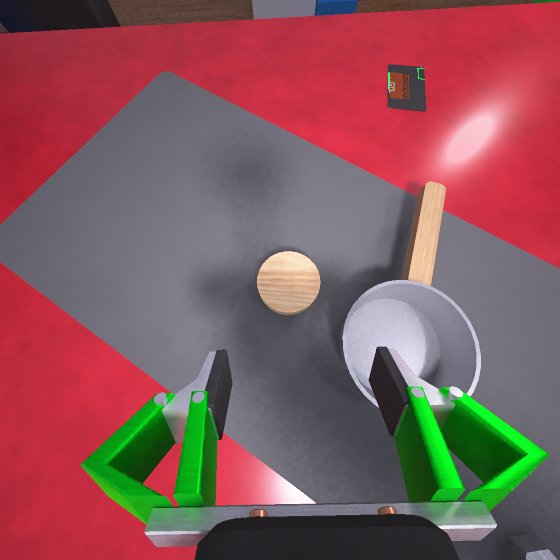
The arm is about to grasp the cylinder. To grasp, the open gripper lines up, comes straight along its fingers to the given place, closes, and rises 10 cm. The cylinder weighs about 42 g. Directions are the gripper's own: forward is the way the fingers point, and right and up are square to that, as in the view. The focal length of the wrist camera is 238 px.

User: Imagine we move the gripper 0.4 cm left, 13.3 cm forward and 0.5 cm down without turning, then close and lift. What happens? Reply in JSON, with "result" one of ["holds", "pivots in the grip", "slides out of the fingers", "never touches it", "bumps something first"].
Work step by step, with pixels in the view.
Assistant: Open fingertips: [249, 264] and [322, 263]
Their height above the table: 3.2 cm
Way in: clear.
Between the pads: nothing. They close 0.5 cm to the side of it.
Answer: {"result": "never touches it"}
